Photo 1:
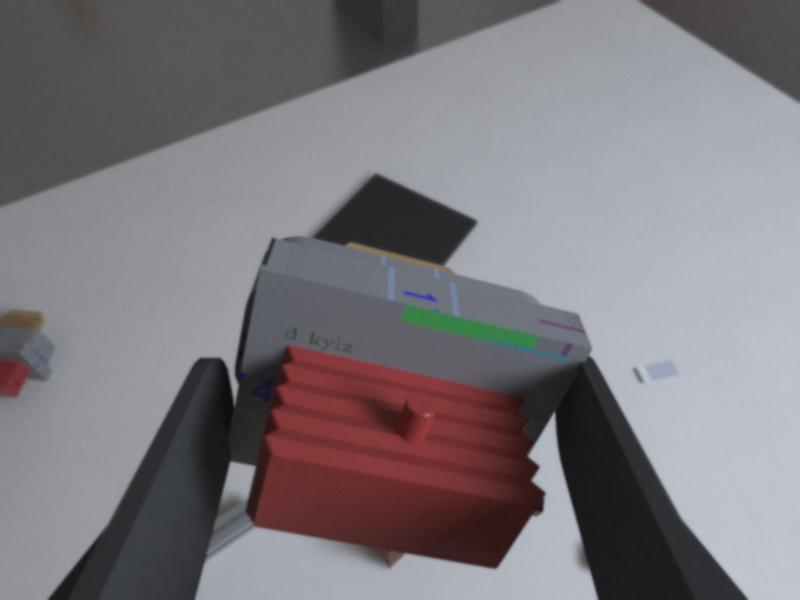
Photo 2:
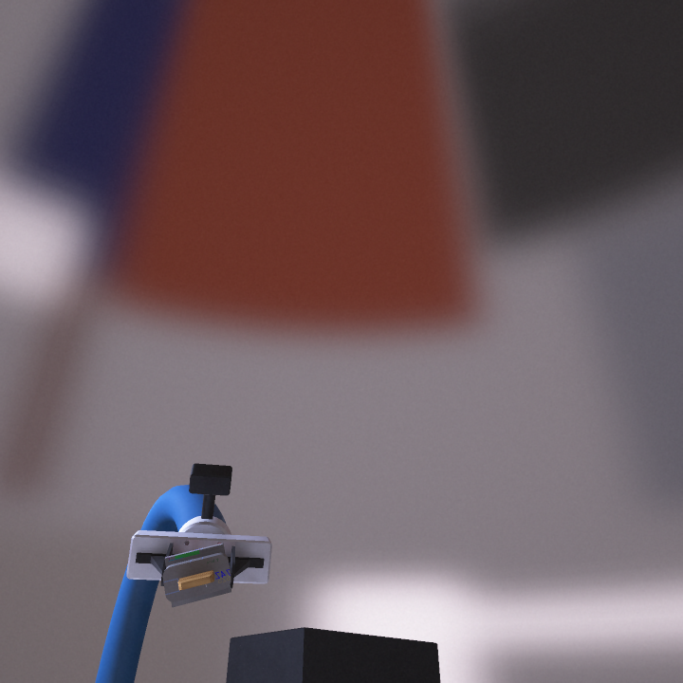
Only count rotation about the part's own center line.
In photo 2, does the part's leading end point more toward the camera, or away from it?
toward

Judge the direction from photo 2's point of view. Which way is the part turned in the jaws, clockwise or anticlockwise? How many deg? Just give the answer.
anticlockwise, 16 degrees
